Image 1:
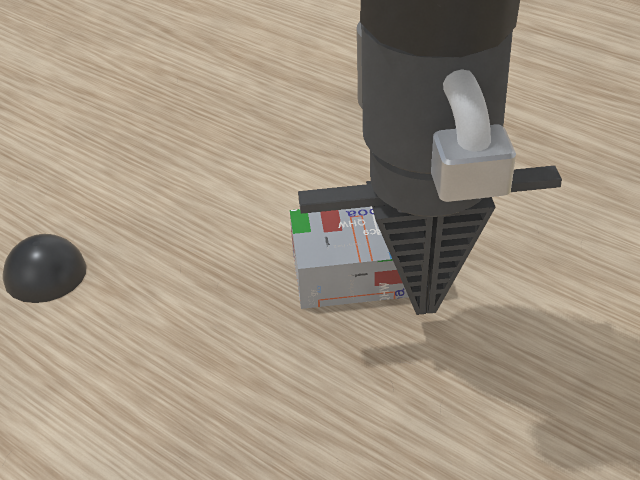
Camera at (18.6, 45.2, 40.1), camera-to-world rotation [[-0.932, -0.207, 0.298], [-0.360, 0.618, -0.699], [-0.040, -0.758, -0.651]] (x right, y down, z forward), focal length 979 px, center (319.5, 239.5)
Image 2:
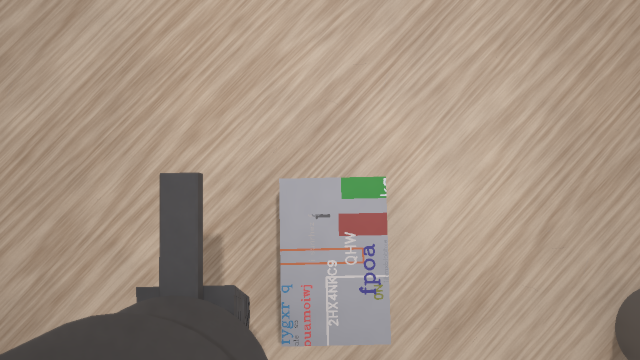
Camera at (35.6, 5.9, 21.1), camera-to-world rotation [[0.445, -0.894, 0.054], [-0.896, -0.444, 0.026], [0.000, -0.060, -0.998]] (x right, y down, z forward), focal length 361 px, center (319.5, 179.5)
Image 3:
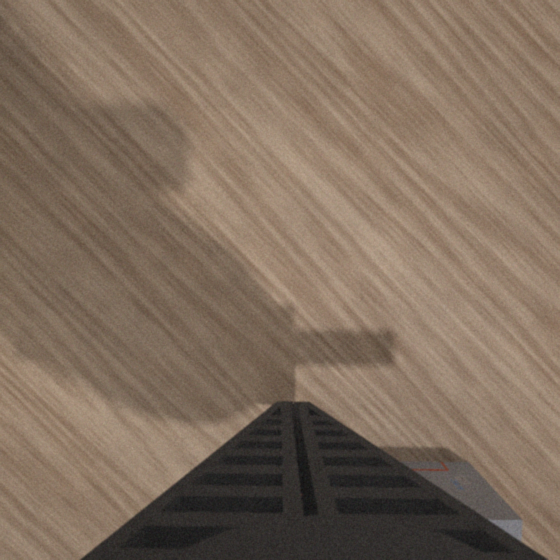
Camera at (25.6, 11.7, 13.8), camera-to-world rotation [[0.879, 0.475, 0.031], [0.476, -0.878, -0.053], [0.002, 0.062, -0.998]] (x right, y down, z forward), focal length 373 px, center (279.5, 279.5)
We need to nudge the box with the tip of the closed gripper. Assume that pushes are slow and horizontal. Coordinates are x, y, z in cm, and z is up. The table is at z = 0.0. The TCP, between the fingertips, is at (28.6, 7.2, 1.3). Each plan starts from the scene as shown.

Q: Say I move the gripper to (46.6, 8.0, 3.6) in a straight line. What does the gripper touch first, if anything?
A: The box

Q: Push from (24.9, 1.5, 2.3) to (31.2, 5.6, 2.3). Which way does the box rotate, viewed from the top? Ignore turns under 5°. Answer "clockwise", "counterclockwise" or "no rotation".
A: clockwise

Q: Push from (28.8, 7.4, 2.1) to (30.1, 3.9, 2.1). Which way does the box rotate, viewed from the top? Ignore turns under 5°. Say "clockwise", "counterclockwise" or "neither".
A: counterclockwise

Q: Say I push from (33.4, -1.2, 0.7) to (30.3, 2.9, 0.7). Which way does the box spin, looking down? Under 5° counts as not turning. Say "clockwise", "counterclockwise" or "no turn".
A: clockwise

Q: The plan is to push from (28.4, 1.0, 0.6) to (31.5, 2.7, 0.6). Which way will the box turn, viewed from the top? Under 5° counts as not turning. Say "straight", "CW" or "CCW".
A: straight

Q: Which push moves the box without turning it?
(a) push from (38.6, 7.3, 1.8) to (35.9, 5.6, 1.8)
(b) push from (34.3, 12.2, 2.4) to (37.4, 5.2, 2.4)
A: (a)

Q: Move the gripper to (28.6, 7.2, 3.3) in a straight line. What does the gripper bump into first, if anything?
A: Nothing

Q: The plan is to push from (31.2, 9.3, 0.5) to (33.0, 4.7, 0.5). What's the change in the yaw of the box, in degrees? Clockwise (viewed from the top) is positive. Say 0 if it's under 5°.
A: 0

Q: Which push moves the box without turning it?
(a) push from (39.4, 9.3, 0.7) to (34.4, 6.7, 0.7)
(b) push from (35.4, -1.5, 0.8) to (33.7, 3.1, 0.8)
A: (b)

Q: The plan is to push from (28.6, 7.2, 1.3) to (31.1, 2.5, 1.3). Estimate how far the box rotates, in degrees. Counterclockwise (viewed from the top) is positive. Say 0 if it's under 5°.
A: 32
